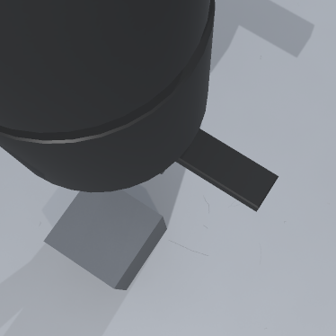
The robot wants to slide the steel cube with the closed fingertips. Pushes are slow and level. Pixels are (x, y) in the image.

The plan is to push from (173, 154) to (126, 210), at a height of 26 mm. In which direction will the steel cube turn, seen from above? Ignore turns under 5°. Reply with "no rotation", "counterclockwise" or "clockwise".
no rotation
